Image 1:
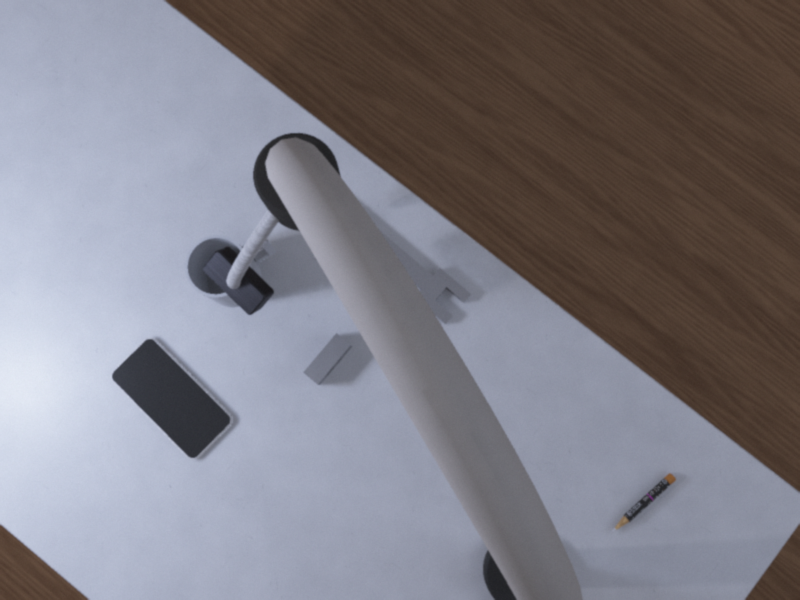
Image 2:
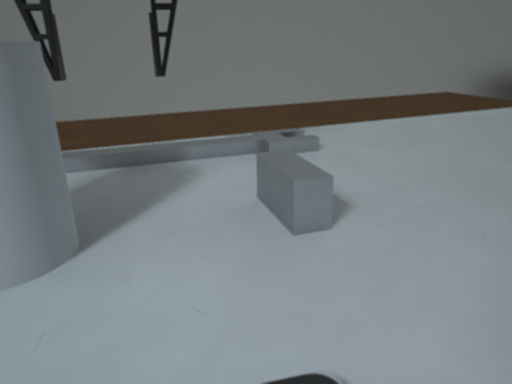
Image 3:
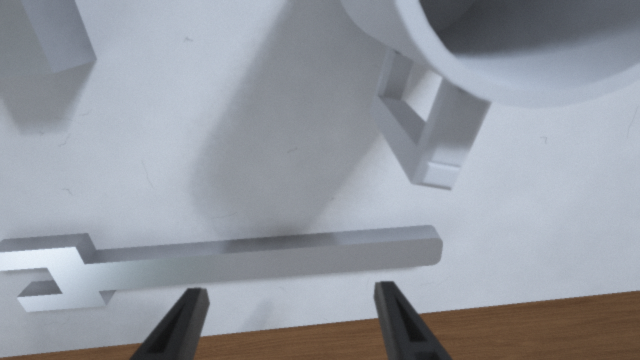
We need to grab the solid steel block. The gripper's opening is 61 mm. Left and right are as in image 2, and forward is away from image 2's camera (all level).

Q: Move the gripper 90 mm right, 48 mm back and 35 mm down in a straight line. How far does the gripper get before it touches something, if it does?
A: All the way
